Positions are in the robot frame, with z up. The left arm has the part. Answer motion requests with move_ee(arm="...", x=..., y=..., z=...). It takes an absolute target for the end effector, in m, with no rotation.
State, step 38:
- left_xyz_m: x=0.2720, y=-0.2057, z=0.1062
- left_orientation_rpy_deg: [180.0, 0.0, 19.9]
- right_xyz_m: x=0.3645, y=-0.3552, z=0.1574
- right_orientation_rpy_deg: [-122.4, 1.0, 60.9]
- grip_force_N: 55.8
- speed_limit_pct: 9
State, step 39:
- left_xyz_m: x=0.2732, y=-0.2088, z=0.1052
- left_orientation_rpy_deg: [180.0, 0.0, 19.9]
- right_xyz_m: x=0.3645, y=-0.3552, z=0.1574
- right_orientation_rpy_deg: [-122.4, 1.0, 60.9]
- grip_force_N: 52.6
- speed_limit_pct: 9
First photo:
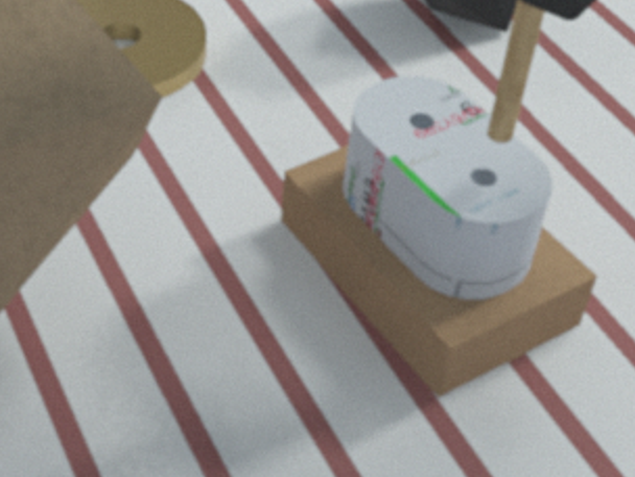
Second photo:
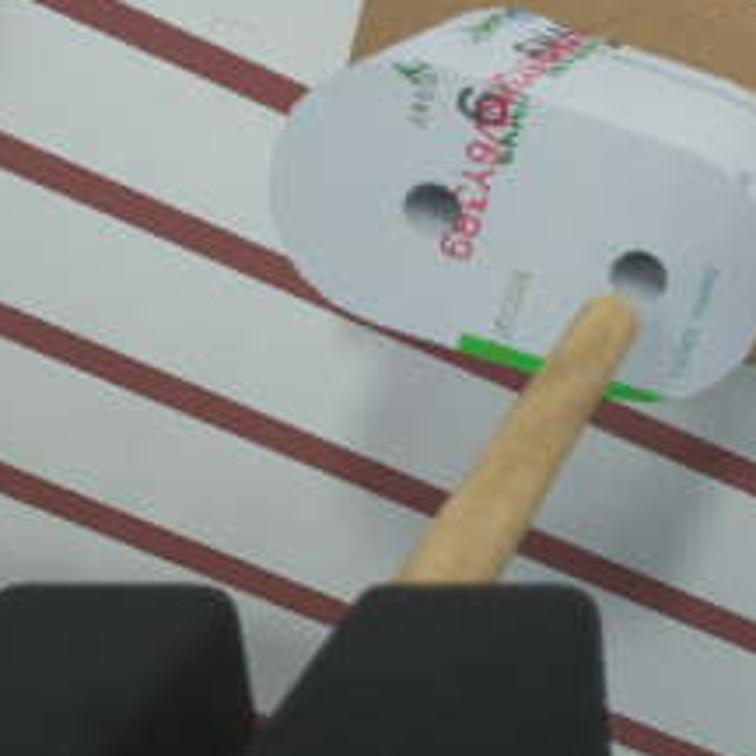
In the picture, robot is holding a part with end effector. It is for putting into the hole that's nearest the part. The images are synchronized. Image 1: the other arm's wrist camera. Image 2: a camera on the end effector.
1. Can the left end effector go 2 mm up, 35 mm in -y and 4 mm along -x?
move_ee(arm="left", x=0.2692, y=-0.2438, z=0.1072)
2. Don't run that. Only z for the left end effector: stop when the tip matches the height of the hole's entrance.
move_ee(arm="left", x=0.2732, y=-0.2088, z=0.0956)
